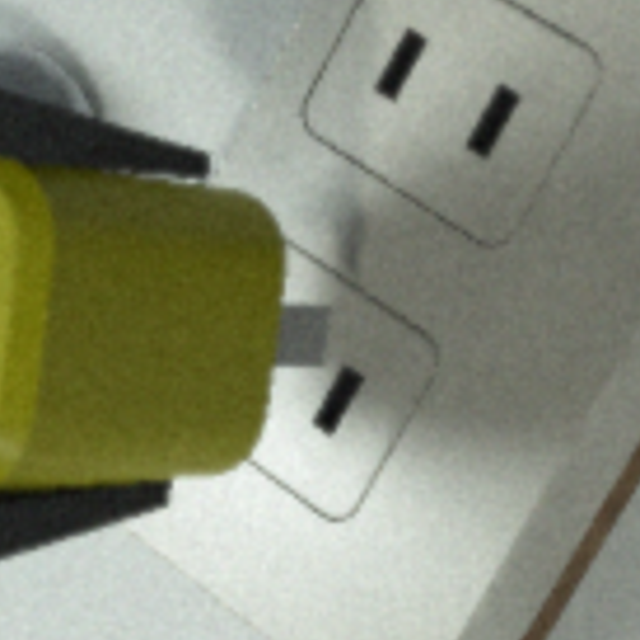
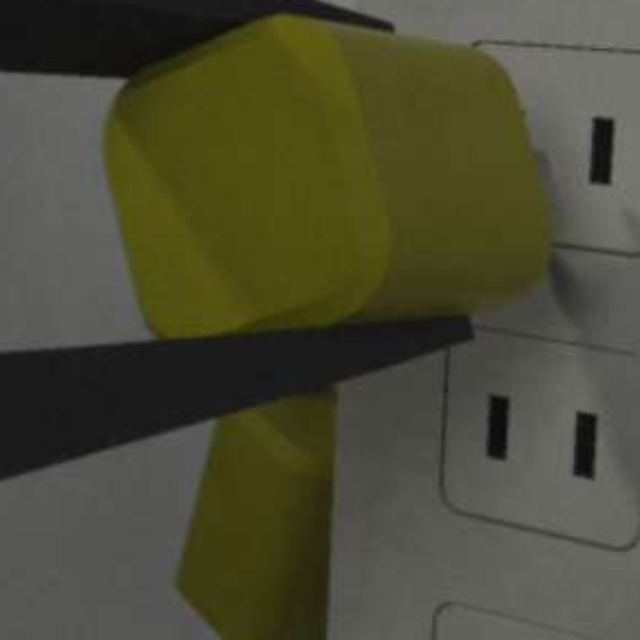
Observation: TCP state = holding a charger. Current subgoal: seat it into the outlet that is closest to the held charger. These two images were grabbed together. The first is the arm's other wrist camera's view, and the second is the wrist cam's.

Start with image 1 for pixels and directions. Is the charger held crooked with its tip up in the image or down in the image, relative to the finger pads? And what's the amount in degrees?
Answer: 1.0° down

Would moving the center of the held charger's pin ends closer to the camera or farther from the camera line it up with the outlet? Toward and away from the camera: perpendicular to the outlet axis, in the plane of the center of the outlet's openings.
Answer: Farther

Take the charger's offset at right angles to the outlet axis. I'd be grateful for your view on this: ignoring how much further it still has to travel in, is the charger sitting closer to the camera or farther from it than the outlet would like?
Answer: closer

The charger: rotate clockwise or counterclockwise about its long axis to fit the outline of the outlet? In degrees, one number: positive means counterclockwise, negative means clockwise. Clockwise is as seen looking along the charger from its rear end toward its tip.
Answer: -23.0

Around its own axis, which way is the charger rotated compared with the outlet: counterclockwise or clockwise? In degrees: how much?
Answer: 23.0° counterclockwise

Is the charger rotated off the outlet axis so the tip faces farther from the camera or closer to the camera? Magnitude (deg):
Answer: 8.5° closer

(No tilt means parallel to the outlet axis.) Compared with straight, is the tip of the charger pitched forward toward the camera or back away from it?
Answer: The tip is pitched forward toward the camera.

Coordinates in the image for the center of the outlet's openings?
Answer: (294, 369)

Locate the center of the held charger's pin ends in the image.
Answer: (275, 327)

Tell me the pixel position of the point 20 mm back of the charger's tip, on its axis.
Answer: (152, 322)

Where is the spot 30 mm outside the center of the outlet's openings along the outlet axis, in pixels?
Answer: (151, 369)

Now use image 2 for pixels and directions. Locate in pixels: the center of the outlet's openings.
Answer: (556, 146)

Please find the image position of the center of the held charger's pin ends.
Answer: (501, 196)

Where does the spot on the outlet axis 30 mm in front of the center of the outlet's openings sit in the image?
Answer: (396, 154)

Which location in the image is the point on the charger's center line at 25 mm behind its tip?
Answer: (385, 193)

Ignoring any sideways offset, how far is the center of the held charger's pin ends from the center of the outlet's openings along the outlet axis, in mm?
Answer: 10 mm

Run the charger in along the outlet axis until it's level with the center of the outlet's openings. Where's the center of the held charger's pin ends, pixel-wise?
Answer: (551, 191)

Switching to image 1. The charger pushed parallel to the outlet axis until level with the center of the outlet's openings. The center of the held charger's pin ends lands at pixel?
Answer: (319, 329)
